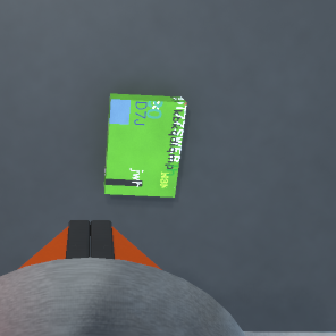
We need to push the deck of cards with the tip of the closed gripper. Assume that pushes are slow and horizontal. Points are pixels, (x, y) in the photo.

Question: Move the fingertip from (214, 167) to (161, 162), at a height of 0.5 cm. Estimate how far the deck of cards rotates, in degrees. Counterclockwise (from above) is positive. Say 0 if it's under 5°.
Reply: -16

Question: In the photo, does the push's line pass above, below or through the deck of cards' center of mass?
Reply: Below it

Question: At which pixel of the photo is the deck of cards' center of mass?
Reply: (142, 146)

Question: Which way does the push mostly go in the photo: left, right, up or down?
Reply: left
